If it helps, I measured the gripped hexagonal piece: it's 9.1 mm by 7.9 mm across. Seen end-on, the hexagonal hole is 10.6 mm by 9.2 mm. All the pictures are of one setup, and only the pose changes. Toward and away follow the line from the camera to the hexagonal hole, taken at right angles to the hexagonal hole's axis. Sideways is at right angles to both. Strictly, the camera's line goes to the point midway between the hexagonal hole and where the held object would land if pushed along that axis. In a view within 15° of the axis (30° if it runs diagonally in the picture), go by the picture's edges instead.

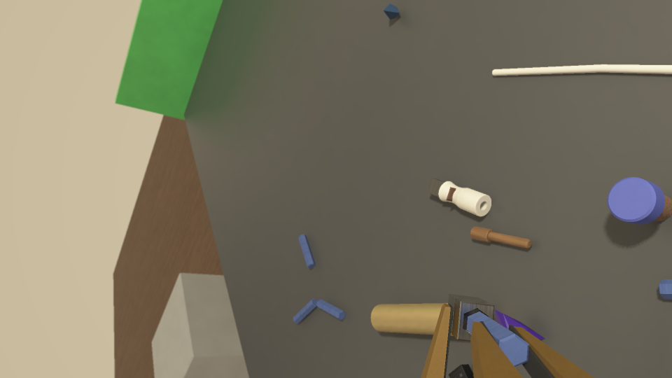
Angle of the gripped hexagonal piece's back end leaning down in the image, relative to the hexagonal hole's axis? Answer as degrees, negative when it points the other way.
0

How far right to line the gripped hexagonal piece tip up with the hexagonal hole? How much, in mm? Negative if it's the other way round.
0.0

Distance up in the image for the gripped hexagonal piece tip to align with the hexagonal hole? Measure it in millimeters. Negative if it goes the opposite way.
0.0

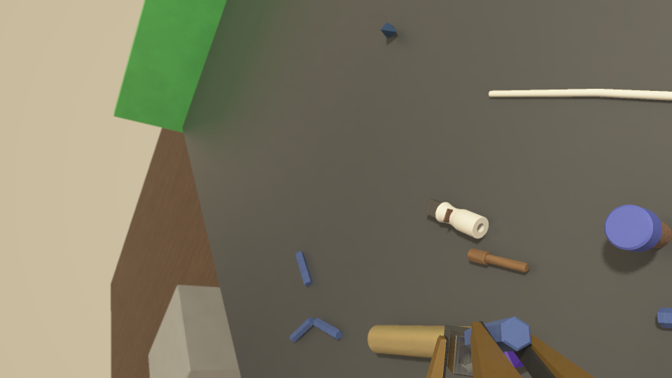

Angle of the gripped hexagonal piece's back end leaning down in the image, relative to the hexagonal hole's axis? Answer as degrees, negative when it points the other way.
-13

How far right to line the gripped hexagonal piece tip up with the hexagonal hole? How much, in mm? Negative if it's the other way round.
-0.8

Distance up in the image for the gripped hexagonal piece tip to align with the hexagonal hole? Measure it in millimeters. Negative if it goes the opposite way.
-6.8

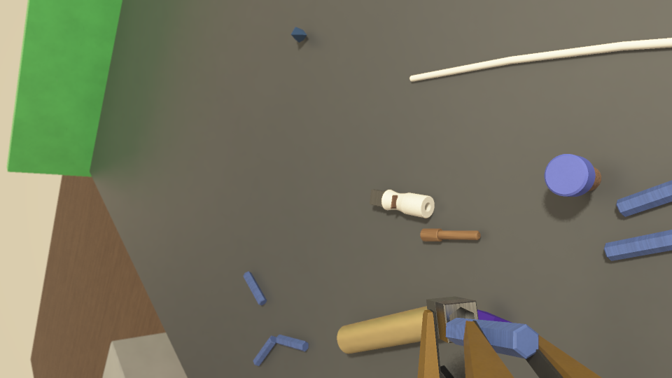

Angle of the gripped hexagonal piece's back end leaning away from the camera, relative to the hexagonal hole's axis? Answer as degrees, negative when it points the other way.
8

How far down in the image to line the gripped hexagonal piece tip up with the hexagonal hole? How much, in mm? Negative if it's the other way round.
-3.9

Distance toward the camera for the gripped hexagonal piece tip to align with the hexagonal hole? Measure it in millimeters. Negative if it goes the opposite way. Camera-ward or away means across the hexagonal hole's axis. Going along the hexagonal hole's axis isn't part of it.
-2.4
